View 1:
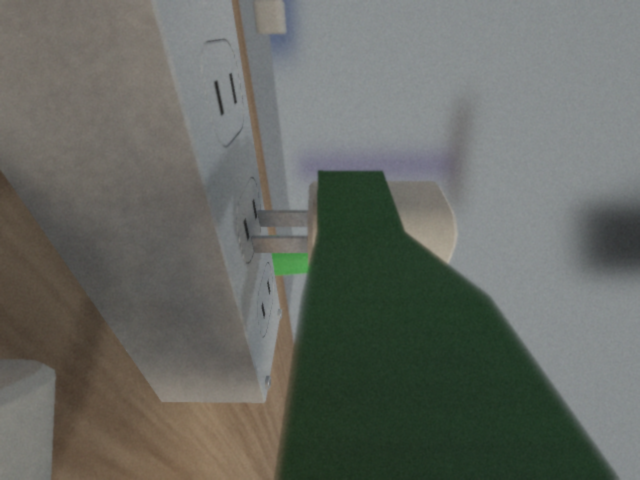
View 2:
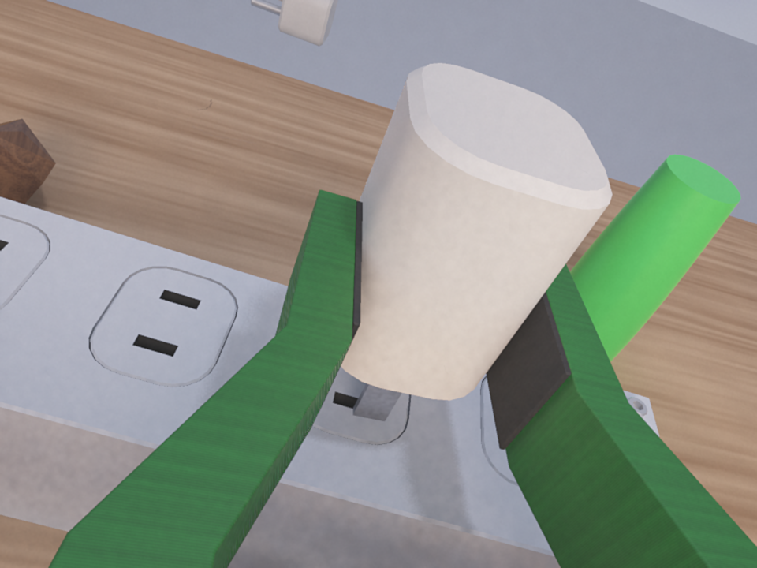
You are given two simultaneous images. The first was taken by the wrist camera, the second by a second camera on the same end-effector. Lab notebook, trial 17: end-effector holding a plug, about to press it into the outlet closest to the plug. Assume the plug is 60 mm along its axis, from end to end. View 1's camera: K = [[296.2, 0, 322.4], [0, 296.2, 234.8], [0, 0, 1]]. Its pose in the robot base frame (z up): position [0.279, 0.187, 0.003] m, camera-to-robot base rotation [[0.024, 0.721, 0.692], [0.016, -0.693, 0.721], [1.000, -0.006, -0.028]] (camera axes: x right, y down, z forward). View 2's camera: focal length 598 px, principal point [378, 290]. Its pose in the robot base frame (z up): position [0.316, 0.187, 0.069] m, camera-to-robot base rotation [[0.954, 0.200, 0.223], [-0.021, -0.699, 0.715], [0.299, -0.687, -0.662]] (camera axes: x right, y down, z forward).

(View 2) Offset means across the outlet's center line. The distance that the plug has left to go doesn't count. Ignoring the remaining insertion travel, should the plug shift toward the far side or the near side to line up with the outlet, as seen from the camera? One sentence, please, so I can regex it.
It should shift toward the far side.
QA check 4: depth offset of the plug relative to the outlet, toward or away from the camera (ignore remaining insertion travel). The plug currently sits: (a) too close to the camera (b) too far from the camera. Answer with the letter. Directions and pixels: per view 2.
a
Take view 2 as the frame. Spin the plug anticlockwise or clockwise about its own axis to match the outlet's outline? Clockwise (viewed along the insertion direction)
clockwise
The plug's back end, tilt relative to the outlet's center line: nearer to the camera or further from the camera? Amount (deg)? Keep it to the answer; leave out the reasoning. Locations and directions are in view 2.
2° further
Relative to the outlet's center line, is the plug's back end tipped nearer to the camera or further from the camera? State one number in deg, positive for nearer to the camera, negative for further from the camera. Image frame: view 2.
-2
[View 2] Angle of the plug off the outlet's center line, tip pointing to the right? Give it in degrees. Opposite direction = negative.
-1
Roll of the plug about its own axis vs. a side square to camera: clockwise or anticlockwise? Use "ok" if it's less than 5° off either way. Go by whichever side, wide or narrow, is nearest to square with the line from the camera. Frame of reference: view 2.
anticlockwise
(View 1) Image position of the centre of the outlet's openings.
[250, 218]
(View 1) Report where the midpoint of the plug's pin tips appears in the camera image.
[255, 230]
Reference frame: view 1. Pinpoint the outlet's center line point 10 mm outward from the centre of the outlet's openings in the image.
[280, 218]
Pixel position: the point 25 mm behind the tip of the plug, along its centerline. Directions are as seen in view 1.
[331, 230]
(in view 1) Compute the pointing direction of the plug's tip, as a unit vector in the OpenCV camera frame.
[-1.00, 0.00, -0.01]
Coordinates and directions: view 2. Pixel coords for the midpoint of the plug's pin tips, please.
[368, 389]
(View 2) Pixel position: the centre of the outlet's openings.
[357, 377]
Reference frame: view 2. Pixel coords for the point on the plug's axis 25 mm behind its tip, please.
[415, 301]
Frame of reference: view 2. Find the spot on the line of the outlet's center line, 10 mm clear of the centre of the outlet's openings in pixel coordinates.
[371, 346]
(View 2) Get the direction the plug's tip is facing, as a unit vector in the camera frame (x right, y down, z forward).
[-0.33, 0.70, 0.64]
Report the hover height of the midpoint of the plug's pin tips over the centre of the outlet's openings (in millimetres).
2.1
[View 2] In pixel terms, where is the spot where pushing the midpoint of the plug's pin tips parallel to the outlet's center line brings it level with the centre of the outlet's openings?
[365, 395]
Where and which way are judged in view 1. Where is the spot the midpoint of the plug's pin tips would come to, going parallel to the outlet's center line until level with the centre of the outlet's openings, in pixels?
[249, 230]
